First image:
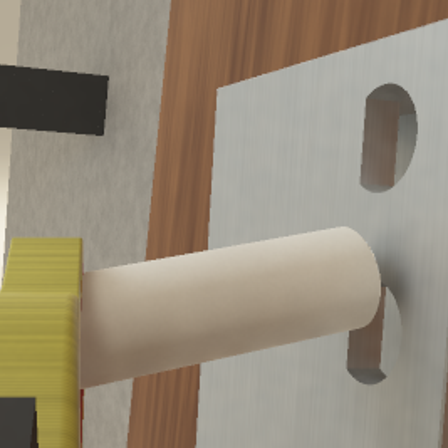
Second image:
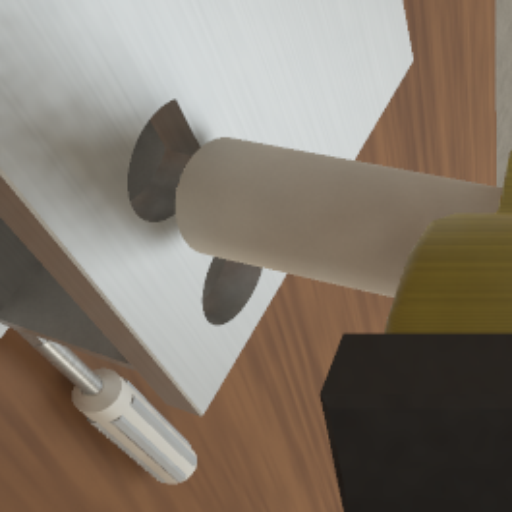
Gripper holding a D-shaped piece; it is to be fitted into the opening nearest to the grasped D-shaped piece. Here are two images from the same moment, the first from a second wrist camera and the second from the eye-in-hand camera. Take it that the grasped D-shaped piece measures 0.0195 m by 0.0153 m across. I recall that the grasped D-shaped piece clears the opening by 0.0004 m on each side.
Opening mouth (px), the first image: x=367, y=331
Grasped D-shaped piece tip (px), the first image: x=351, y=276
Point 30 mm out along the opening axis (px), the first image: x=223, y=329
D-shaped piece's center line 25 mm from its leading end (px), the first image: x=232, y=300
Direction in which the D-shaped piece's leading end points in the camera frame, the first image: [0.94, -0.17, 0.29]
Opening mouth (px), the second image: x=171, y=160
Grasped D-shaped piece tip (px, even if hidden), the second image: x=214, y=195
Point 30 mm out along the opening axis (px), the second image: x=348, y=216
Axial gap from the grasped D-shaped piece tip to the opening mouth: 0.0033 m
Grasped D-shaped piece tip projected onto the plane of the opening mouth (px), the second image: x=196, y=189
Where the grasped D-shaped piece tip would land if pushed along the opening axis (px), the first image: x=366, y=277
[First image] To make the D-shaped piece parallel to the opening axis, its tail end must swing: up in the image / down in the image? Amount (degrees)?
11 degrees up
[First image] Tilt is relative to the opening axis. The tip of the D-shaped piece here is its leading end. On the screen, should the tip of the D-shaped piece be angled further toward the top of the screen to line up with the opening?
No
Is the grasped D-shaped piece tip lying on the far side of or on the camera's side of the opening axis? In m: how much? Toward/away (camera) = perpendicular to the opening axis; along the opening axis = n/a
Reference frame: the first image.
0.0005 m to the far side
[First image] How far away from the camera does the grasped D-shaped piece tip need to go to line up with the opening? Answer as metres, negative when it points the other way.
-0.0005
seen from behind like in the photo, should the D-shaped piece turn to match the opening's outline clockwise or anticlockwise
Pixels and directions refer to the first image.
anticlockwise
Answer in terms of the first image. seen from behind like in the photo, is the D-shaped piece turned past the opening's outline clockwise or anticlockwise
clockwise
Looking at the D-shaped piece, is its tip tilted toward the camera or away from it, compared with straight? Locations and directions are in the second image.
away
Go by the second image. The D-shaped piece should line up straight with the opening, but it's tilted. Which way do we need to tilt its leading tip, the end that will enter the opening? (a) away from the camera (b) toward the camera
b
